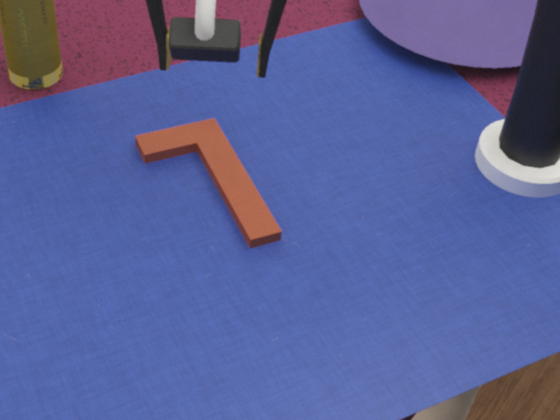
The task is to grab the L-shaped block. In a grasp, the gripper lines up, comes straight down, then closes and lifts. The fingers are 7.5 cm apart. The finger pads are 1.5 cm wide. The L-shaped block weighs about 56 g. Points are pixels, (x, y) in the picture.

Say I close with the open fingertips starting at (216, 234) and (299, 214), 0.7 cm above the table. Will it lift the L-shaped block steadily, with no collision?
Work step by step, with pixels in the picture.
Way in: clear.
The fingers overlap it by 0.4 cm from their tips.
Width at the pads: 2.7 cm
Once gripped, the pads press on it head-on.
Weight: about 56 g
Center of mass: (214, 170), 7.7 cm horizontally from the middle of where it's gripped
The pads can hold that.
Answer: Yes.
